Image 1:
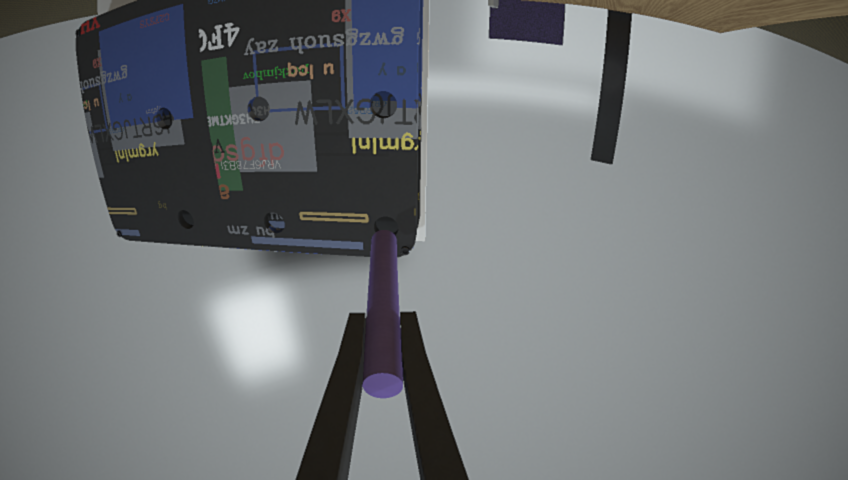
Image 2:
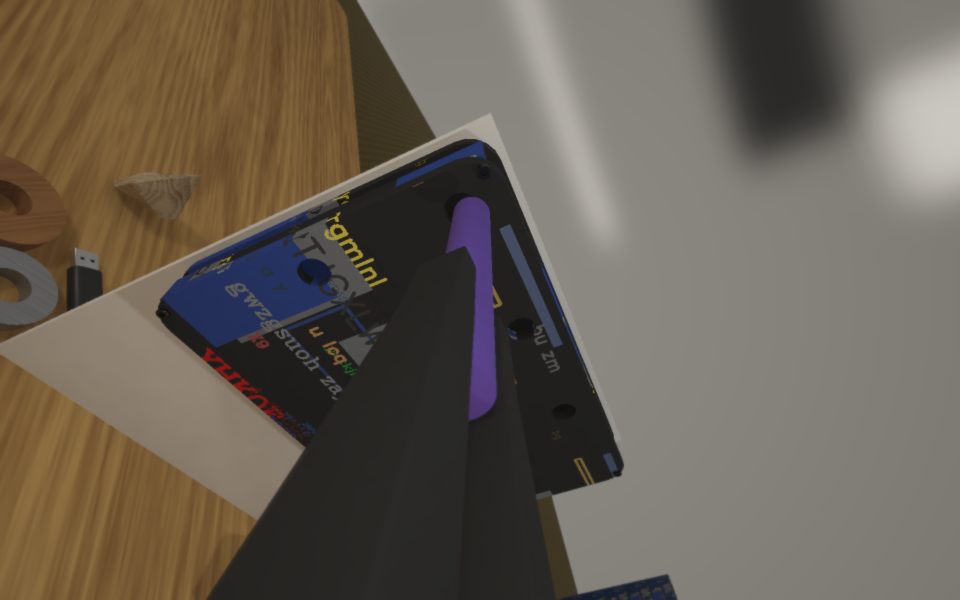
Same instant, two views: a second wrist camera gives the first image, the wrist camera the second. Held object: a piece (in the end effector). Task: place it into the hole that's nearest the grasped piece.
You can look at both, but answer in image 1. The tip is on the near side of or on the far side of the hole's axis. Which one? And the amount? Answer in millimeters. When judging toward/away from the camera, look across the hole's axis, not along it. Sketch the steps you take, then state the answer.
Image 1: tip at [384, 240], hole at [386, 227]
Image 2: tip at [471, 214], hole at [461, 209]
Let g be the gap along the axis, d the offset away from image 1's camera, and s the offset to the right in image 1
s ≈ 1.1 mm
In image 1 it looks 6.3 mm out along the axis: 0.48 g + 0.87 d - 0.01 s = 6.3
In image 2 it looks 3.2 mm across the axis (right is positive): 1.0 d - 0.07 s = 3.2
Solving: g = 7.2 mm, d = 3.3 mm
So: far side, 3.3 mm
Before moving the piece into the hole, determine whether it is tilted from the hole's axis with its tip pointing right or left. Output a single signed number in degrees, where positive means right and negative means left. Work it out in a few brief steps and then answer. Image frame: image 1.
Tip at [384, 240]
50 mm back along its center line: [383, 307]
If it were straight, that would be at [362, 306]
The difference has a component of 19.3 px right
At about 2.71 px/mm, that's 19.3 / 2.71 = 7.1 mm
Its rear end leans asin(7.1 / 50) = 8° that way, so its tip points left
So: -8
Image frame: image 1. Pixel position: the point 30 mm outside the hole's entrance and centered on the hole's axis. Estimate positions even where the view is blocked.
[375, 260]
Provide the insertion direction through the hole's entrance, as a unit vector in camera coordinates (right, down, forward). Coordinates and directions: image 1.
[0.07, -0.49, 0.87]
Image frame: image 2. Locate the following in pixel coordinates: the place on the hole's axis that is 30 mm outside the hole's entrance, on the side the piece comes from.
[464, 254]
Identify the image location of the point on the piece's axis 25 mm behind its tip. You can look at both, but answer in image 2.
[469, 243]
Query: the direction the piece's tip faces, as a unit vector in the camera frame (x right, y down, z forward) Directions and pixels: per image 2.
[0.01, -0.48, 0.88]
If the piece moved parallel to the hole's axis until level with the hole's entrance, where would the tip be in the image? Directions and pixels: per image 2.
[470, 205]
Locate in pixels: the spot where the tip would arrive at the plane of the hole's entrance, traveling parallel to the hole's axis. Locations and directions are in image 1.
[386, 233]
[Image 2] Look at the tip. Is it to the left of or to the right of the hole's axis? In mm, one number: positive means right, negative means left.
3.2
